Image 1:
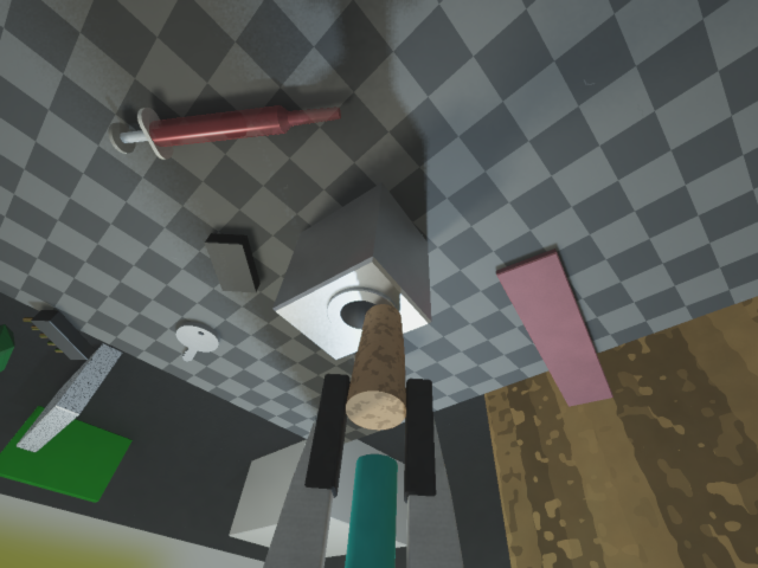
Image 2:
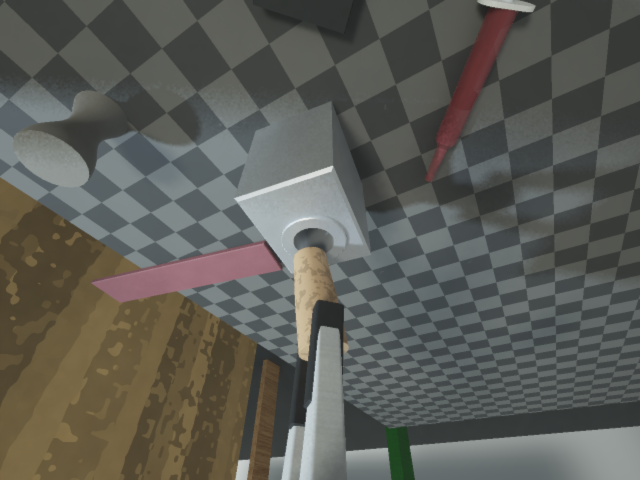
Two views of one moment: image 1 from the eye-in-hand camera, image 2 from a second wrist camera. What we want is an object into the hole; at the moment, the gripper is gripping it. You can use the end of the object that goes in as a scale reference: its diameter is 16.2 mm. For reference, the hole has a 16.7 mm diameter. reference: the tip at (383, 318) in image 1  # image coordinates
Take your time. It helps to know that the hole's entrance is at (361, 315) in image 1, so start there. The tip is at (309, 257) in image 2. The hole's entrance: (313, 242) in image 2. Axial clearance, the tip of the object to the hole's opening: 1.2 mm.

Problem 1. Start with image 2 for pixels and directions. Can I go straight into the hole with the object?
No. Swing the object's back end 8.9° to the left, pivoting on its tip. Shift the object 1.4 mm to the right and 8.2 mm toward the viewer. Then push it straight in.
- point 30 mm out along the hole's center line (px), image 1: (352, 386)
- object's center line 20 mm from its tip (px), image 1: (380, 357)
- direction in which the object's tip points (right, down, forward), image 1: [0.06, -0.56, 0.83]
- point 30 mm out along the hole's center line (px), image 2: (311, 306)
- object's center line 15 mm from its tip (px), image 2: (314, 287)
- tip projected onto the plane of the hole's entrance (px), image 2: (309, 255)
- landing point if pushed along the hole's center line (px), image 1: (383, 316)
